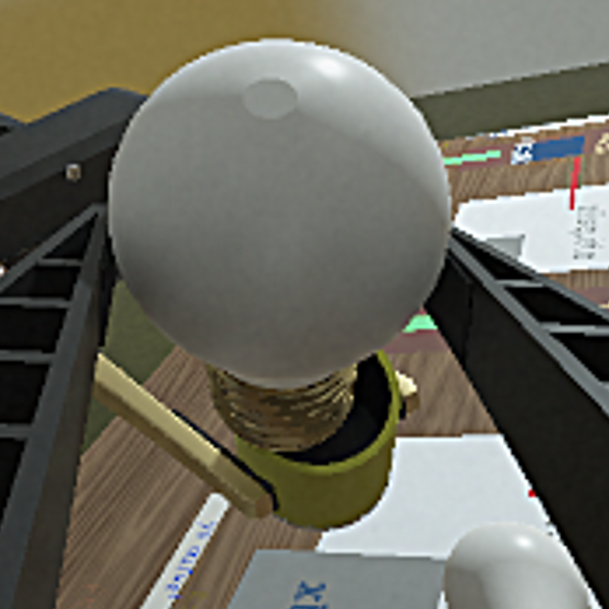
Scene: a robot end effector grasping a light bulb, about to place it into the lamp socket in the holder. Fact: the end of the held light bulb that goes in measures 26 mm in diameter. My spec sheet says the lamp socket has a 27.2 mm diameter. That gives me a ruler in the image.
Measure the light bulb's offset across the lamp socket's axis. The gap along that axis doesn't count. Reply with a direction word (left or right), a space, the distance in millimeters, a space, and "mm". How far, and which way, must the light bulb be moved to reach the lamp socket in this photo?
right 5 mm
